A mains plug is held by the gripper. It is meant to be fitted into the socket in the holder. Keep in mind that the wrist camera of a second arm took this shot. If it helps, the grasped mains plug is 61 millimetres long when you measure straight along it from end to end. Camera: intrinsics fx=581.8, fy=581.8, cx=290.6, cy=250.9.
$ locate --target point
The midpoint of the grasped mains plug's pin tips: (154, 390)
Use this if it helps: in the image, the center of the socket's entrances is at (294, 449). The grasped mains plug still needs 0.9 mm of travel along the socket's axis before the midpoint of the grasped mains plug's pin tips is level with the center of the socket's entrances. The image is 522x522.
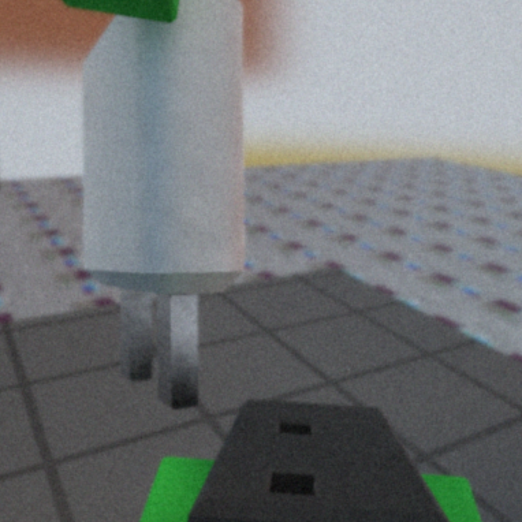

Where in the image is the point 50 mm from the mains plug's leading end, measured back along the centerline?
(152, 87)
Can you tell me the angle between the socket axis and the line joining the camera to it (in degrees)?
74°
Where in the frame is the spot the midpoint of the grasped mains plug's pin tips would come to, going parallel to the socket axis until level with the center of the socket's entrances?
(154, 395)
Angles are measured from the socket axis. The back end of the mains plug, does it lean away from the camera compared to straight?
No
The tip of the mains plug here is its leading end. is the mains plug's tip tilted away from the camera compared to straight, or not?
yes
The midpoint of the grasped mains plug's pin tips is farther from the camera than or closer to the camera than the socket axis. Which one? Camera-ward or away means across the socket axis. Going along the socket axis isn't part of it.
Farther
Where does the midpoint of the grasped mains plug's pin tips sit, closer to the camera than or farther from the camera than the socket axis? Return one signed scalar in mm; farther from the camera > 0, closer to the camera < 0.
+28.3
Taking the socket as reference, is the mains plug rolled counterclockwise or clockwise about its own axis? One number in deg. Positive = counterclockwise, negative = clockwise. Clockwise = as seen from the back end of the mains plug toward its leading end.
+32
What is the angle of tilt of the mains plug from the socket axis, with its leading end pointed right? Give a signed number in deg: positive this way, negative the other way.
+4
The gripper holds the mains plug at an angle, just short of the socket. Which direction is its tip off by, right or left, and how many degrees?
Right, 4 degrees
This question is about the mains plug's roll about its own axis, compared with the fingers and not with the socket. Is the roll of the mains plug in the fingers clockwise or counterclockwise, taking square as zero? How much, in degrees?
Counterclockwise, 25°
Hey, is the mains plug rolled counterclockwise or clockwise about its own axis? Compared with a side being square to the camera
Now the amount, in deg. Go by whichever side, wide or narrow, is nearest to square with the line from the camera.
Counterclockwise, 17°
